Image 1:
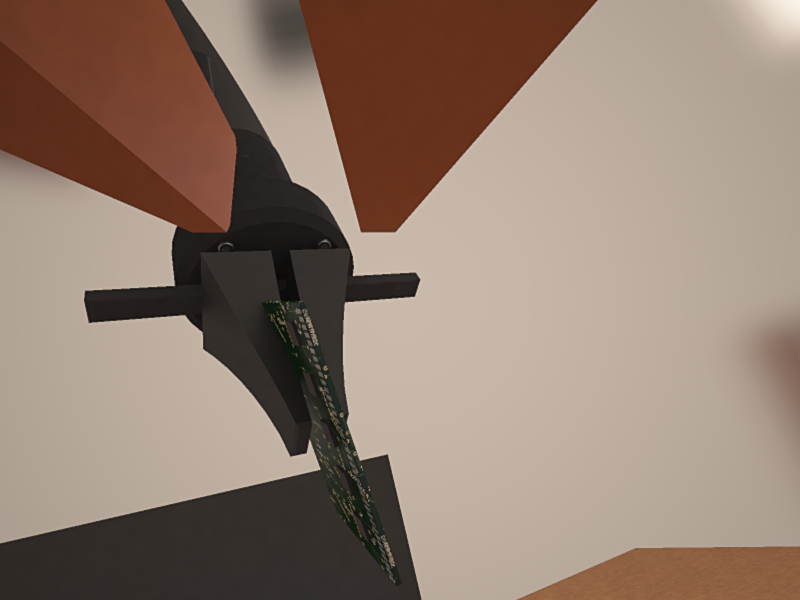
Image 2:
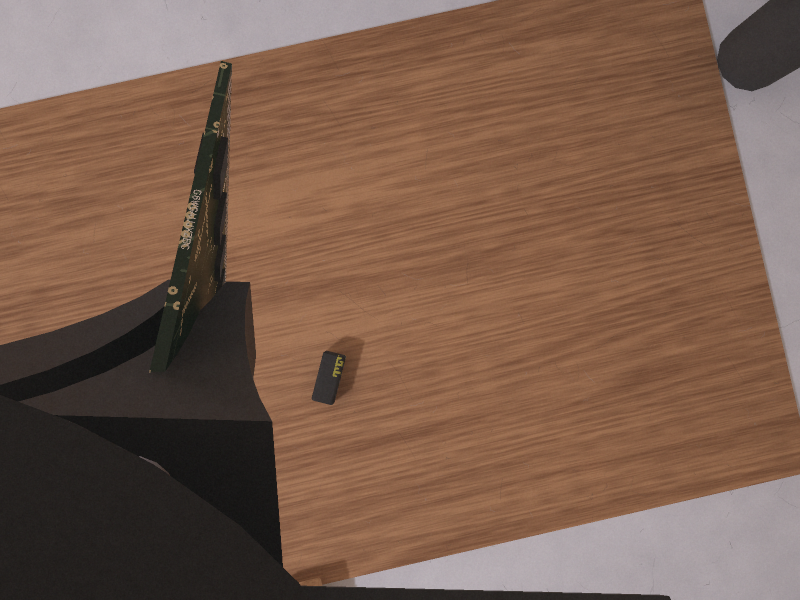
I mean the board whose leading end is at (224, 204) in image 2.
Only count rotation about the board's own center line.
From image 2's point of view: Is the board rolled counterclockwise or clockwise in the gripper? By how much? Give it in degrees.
clockwise, 15.1 degrees

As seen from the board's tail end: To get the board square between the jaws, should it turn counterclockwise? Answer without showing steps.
yes

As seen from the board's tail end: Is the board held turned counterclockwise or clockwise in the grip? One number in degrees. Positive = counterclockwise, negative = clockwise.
-15.1

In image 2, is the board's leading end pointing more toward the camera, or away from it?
away
